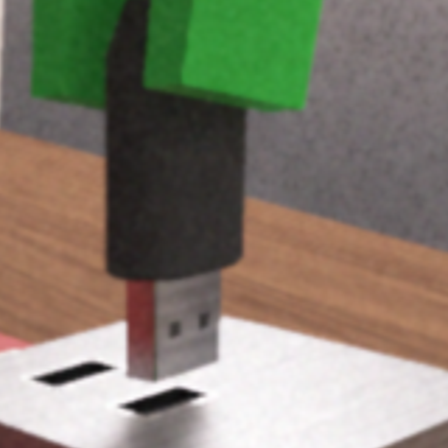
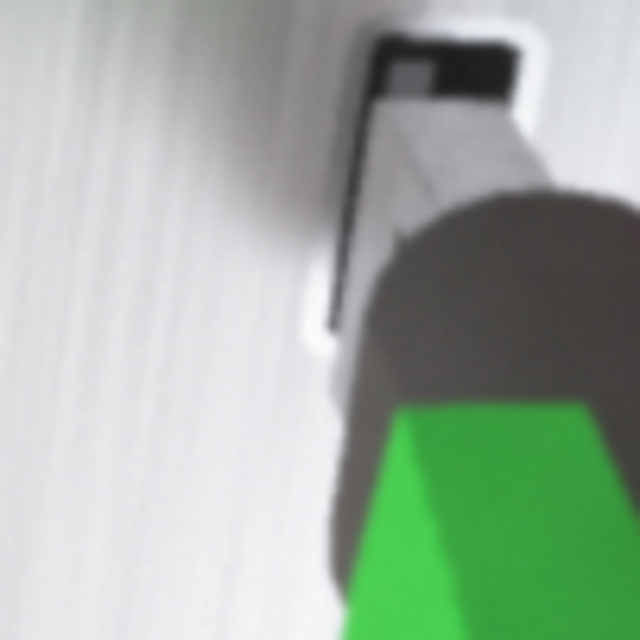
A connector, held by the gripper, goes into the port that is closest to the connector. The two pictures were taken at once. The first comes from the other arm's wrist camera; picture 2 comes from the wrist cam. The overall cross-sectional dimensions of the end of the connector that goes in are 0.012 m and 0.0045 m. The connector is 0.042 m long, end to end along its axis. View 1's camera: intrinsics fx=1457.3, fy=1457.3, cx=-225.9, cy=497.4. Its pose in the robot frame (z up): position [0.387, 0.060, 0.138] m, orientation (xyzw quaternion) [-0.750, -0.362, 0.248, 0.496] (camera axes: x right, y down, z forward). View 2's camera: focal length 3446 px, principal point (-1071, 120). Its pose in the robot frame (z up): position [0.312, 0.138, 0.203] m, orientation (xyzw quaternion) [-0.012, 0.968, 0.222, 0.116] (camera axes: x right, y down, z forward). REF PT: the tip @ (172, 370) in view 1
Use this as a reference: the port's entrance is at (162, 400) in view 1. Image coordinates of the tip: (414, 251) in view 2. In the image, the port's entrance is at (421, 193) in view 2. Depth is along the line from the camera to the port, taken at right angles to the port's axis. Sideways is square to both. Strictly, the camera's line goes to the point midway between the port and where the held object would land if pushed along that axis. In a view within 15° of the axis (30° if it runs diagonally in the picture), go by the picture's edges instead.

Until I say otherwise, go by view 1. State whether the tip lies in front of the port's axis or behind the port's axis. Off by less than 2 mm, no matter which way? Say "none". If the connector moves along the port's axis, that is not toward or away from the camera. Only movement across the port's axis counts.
none
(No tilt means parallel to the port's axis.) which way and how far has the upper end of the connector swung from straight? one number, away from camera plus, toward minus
+3°
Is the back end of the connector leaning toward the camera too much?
No
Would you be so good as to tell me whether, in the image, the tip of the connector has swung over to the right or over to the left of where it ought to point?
It has swung 4° over to the right.
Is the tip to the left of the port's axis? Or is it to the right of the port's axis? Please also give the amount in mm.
right, 0.8 mm
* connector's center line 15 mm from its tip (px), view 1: (174, 242)
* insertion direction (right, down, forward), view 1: [0.01, 0.92, 0.39]
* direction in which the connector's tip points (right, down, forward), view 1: [0.07, 0.95, 0.32]
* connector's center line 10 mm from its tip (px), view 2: (489, 391)
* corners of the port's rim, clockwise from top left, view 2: (372, 30), (527, 40), (468, 350), (321, 338)
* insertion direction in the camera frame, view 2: [0.23, -0.43, 0.87]
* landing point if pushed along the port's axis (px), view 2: (399, 204)
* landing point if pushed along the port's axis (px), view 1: (169, 401)
